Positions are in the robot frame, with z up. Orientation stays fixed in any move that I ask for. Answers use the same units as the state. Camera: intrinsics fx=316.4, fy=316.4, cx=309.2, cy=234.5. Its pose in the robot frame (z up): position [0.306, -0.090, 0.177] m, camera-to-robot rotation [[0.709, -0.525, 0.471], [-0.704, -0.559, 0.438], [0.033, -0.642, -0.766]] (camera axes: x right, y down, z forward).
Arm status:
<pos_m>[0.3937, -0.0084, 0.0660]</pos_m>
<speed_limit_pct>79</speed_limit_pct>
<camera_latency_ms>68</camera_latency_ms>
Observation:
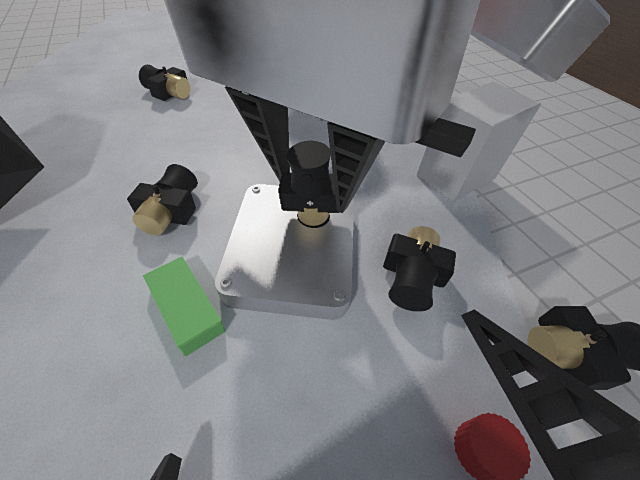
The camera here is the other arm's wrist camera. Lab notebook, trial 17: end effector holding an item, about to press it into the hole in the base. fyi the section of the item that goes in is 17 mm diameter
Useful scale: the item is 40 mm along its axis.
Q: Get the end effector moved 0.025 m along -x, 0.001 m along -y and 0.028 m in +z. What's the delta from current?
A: [-0.0250, -0.0010, 0.0280]
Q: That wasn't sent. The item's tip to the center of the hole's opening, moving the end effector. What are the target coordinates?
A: [0.3937, -0.0084, 0.0651]
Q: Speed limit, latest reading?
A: 79%
